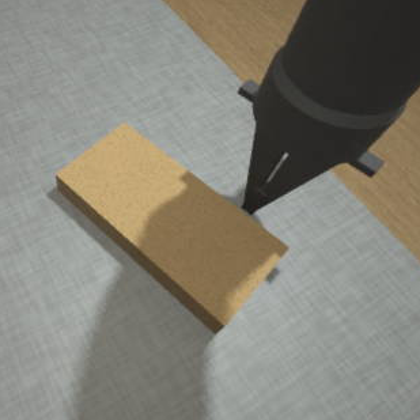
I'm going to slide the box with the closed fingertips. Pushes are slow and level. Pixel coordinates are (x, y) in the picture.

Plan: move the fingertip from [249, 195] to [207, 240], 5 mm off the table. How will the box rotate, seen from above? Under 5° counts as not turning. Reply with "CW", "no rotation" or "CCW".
CW
